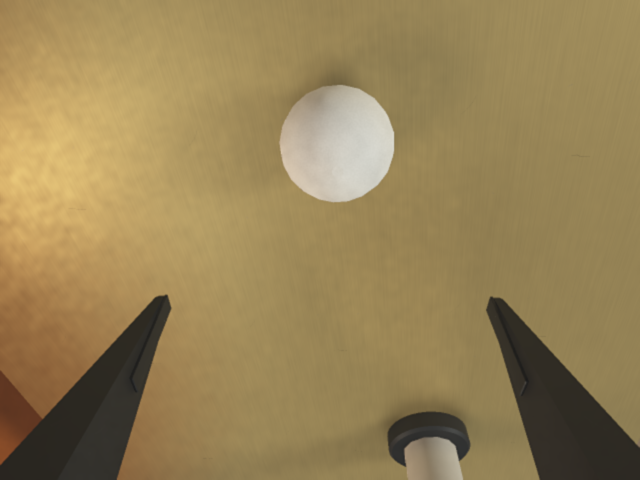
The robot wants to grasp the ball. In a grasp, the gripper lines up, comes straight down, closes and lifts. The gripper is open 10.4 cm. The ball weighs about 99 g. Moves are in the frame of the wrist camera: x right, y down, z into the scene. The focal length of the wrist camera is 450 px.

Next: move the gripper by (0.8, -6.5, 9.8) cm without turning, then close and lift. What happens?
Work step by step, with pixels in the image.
Open fingertips: (245, 158) and (435, 158)
Their height above the table: 6.2 cm
Way in: clear.
The fingers overlap it by 0.6 cm from their tips.
They meet a corner or a slope.
That's too steep for friction to hold.
Answer: It slips out of the fingers as they lift.

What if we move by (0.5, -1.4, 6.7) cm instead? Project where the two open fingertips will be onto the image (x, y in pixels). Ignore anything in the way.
(226, 252) and (445, 253)

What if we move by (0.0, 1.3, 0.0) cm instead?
(169, 341) and (487, 343)

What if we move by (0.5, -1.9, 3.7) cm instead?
(212, 242) and (466, 243)
